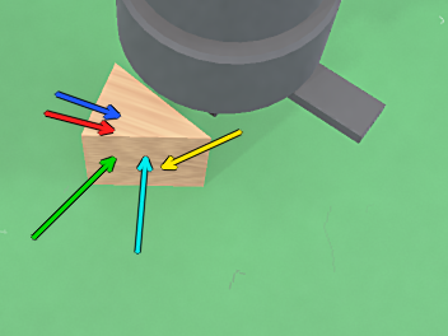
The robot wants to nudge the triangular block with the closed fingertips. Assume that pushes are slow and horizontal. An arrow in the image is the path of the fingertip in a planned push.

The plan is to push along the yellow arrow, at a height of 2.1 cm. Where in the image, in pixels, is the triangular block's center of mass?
(136, 138)

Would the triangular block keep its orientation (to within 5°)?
No
